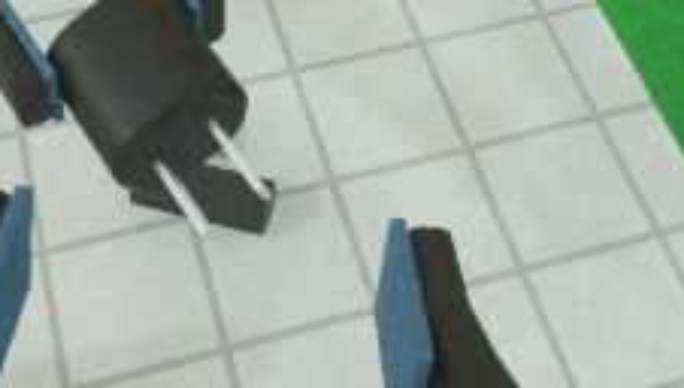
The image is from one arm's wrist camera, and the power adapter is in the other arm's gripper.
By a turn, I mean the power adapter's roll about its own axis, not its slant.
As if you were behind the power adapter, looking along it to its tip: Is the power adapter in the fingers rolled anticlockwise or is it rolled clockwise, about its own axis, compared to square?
clockwise

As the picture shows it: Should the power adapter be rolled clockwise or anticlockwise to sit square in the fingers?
clockwise

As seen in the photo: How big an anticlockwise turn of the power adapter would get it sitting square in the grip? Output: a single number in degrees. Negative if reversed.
-24

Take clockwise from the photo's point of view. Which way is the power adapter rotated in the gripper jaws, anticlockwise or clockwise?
anticlockwise
